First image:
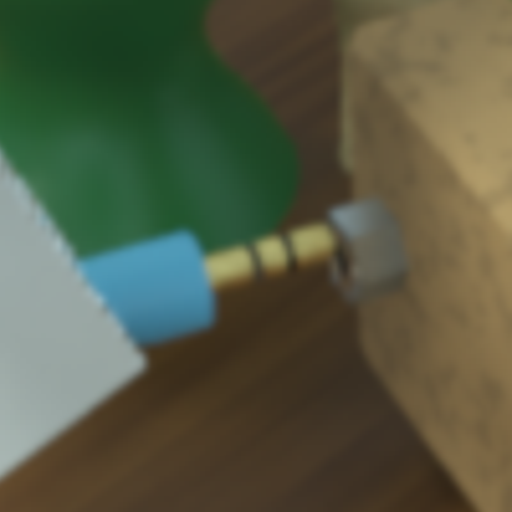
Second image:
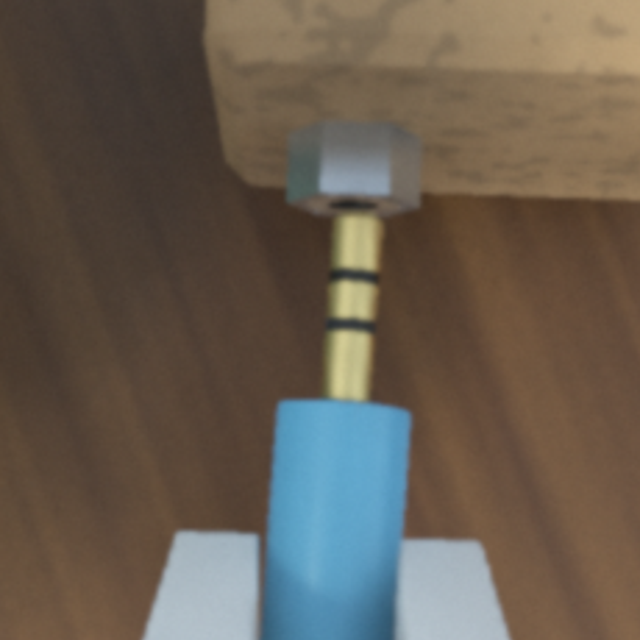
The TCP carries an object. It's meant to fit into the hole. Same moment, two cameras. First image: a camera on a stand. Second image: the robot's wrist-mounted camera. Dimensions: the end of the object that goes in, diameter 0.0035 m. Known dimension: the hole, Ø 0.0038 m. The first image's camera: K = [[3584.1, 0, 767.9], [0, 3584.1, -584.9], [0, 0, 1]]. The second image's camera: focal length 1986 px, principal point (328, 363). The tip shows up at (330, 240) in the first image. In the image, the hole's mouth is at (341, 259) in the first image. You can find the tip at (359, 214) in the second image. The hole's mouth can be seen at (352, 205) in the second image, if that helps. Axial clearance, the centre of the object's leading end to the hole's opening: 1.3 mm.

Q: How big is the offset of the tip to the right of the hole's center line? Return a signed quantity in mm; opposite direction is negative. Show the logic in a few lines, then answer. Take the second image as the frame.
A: Tip at (359, 214), hole at (352, 205)
Gap along the axis ≈ 1.3 mm
Pushed straight in, it lands at (359, 197)
Its miss has a component of 6.4 px right
Scale that way ≈ 13.86 px/mm
Offset = 6.4 / 13.86 = 0.5 mm
So: +0.5
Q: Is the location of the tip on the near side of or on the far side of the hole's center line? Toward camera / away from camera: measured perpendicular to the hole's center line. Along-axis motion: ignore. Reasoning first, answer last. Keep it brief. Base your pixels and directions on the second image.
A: The second image: tip at (359, 214), hole at (352, 205)
The first image: tip at (330, 240), hole at (341, 259)
Let g be the gap along the axis, d the offset away from the second image's camera, and s the offset to the right in the second image
s ≈ 0.5 mm
In the second image it looks 0.7 mm out along the axis: 0.98 g + 0.19 d = 0.7
In the first image it looks -2.1 mm across the axis (down is positive): 0.79 d + 0.62 s = -2.1
Solving: g = 1.3 mm, d = -3.1 mm
So: near side
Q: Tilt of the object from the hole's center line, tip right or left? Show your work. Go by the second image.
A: Tip at (359, 214)
20 mm back along its center line: (338, 494)
If it were straight, that would be at (350, 495)
The difference has a component of 12.1 px left
At about 14.27 px/mm, that's 12.1 / 14.27 = 0.8 mm
Its rear end leans asin(0.8 / 20) = 2° that way, so its tip points right
So: right
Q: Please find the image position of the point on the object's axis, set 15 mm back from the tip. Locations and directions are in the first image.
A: (186, 282)
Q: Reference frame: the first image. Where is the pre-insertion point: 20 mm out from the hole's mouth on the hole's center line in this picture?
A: (153, 323)
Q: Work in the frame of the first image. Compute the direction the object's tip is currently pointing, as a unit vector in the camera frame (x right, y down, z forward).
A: [0.88, -0.17, 0.44]
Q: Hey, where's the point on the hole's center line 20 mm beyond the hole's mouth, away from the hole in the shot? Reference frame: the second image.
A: (344, 479)
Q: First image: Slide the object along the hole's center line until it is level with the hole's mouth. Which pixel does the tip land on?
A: (341, 236)
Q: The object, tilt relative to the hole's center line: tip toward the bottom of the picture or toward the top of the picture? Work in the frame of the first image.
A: down
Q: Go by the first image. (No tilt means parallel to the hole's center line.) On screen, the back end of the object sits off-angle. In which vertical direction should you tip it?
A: Down
